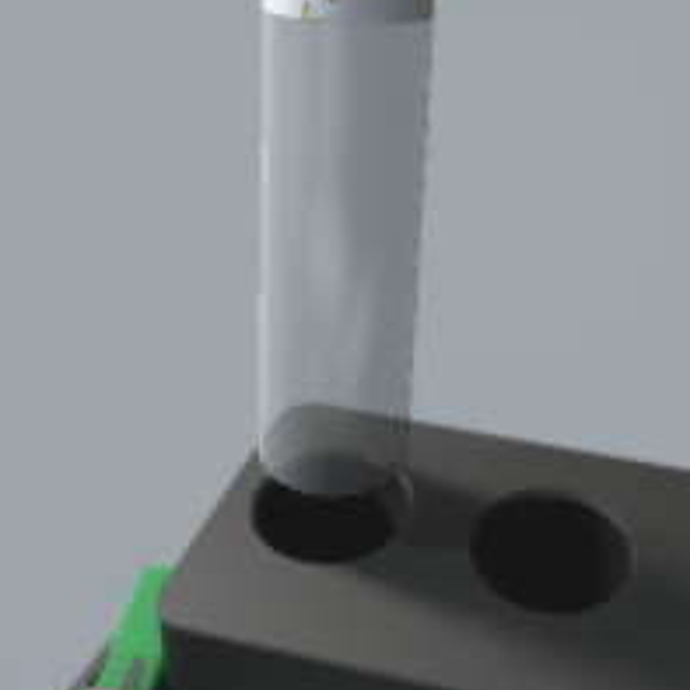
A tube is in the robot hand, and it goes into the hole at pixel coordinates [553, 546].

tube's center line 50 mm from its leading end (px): (347, 80)
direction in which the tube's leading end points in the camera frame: [-0.08, 0.95, 0.29]
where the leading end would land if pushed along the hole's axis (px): (335, 495)
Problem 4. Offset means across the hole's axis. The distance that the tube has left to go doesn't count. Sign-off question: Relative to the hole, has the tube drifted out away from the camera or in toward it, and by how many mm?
Out away from the camera, 8.8 mm
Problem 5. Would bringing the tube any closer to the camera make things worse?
No
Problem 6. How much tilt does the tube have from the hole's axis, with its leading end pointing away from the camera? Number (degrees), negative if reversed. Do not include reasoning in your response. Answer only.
-8
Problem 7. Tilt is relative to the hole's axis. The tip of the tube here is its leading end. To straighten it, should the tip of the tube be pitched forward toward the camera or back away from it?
The tip should be pitched back away from the camera.
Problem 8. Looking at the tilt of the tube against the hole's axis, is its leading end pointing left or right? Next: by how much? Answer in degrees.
left, 2 degrees
